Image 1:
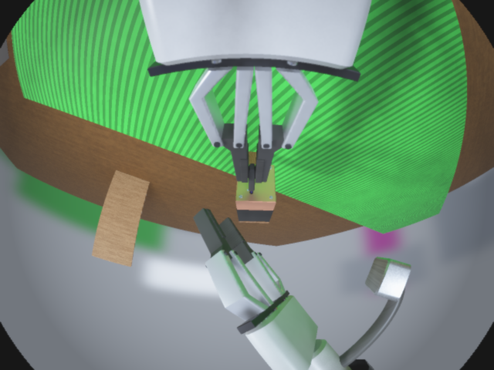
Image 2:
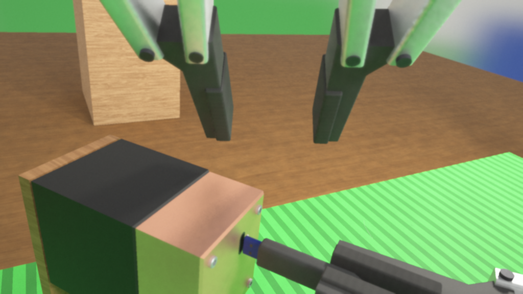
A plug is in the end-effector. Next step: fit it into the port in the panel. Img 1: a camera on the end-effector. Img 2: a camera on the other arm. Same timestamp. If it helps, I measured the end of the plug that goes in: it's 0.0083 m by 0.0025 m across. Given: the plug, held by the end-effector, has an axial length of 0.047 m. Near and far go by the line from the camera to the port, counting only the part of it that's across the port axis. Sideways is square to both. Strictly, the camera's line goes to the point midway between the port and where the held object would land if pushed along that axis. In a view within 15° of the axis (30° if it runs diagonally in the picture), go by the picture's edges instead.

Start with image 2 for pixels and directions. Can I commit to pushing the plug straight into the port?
Yes. It's lined up and straight, so slide it straight in.
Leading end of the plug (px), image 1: (251,189)
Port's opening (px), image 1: (251,190)
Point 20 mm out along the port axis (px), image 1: (251,181)
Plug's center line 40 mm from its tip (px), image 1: (252,170)
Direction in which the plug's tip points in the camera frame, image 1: [0.01, 0.47, 0.88]
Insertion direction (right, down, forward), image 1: [0.01, 0.47, 0.88]
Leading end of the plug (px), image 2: (244,244)
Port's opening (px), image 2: (241,243)
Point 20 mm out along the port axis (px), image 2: (290,263)
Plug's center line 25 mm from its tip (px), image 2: (306,270)
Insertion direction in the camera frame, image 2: [-0.89, -0.28, 0.35]
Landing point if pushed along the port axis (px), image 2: (241,243)
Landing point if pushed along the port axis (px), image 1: (251,190)
